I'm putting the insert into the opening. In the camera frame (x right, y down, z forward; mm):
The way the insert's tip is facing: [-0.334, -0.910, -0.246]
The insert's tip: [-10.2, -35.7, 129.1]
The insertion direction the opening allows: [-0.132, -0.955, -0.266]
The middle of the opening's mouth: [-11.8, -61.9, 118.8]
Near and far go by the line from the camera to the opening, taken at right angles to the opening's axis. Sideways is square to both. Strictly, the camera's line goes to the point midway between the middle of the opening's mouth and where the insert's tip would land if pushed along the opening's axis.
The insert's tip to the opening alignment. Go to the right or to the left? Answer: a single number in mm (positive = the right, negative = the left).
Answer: 1.9
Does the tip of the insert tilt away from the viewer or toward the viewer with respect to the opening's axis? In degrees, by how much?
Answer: 1.2° away
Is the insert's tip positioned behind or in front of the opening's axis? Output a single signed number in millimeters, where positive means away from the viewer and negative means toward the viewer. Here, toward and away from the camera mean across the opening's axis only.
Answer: 3.0
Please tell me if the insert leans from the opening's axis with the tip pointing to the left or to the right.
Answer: left
